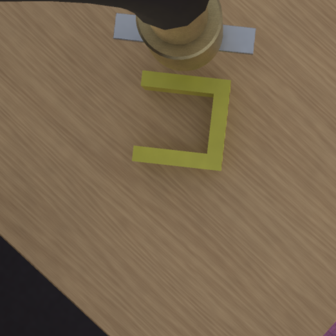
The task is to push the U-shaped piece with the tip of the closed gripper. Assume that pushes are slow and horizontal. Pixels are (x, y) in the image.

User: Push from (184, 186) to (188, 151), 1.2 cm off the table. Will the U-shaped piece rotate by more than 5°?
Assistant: No

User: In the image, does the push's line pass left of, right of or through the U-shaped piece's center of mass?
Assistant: Through it

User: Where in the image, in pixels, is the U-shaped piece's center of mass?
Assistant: (191, 122)

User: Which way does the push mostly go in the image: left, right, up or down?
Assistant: up
